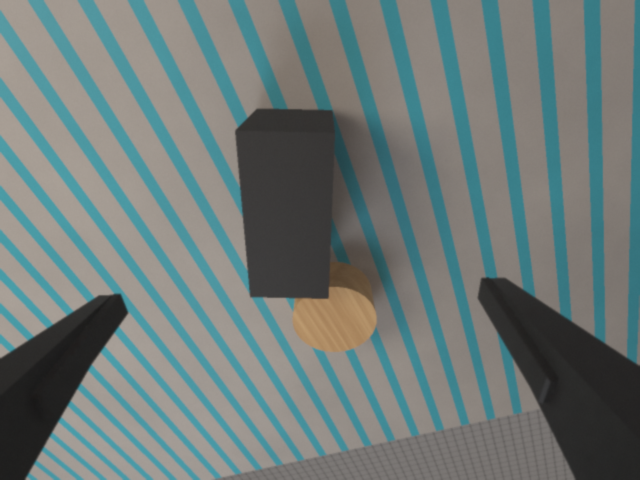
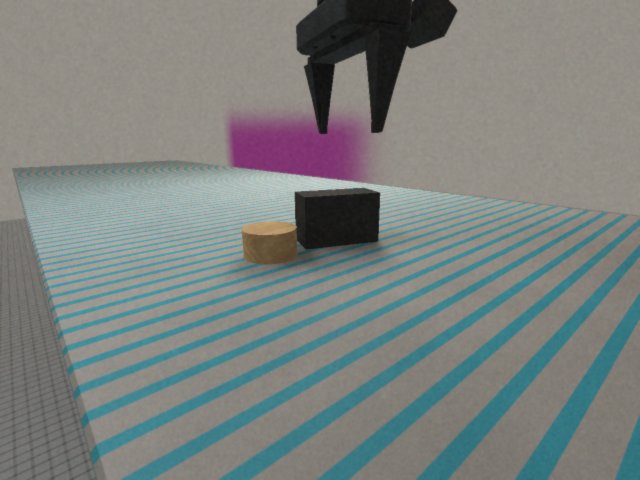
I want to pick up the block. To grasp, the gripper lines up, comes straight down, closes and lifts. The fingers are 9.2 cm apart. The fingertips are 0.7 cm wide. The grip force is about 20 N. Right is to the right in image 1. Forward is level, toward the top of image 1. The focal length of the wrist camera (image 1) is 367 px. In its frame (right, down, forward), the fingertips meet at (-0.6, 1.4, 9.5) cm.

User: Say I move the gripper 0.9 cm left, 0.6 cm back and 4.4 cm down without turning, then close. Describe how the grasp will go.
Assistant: The fingers miss it, and close on air.
